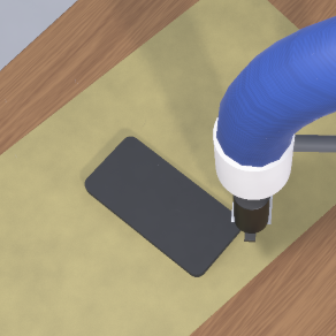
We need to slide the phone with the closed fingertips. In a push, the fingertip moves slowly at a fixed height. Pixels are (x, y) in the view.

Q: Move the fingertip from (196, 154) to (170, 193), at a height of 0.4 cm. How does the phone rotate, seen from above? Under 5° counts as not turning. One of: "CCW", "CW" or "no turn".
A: no turn
